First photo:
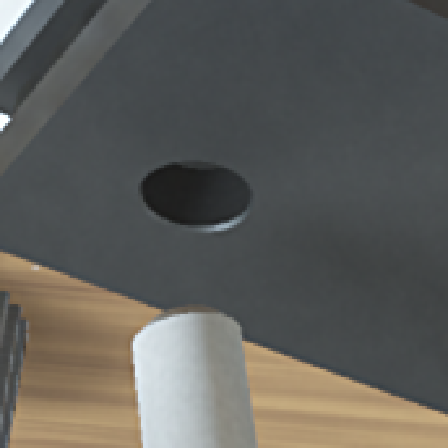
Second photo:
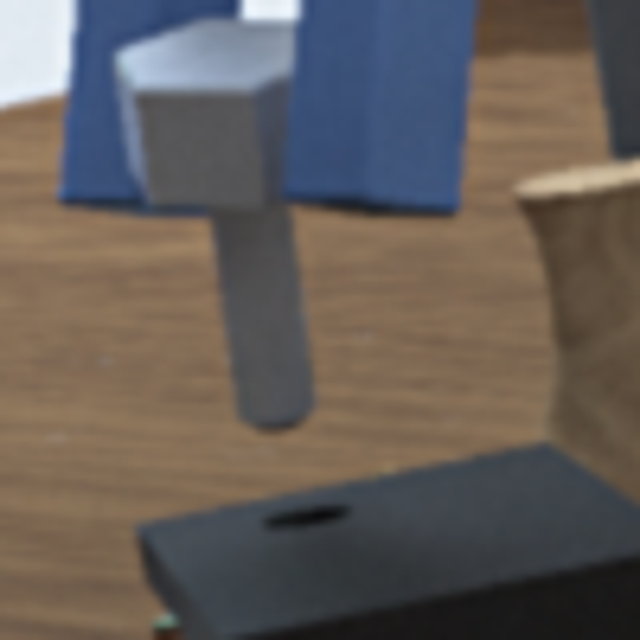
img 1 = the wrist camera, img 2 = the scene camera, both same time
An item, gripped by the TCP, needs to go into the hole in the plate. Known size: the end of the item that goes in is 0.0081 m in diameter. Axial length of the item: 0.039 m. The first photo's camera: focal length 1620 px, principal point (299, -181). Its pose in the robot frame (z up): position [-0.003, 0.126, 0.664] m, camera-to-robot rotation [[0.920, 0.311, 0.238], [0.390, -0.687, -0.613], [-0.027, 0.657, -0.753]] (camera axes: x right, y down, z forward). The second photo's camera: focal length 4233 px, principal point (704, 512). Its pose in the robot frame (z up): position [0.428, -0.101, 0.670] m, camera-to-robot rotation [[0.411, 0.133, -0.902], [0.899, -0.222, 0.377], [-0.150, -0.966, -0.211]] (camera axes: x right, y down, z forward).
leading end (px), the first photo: (185, 323)
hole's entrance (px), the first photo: (195, 197)
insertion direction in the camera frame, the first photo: [0.03, -0.66, 0.75]
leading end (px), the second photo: (278, 420)
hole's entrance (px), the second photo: (307, 517)
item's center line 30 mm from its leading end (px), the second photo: (239, 135)
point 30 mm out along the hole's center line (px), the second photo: (255, 223)
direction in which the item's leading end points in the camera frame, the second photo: [0.08, 0.91, 0.41]
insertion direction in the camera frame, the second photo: [0.15, 0.97, 0.21]
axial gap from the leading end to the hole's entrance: 10 mm
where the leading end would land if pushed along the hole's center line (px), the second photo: (295, 520)
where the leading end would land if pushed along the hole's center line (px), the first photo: (195, 208)
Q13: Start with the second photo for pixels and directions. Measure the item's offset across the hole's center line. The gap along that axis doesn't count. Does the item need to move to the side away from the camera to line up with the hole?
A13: Yes
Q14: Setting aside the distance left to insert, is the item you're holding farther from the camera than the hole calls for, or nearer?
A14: Nearer
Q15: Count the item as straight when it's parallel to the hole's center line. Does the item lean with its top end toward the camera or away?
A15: toward
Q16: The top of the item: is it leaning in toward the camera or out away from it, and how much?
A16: In toward the camera, 13 degrees
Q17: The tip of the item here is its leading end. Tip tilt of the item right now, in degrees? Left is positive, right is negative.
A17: +2°
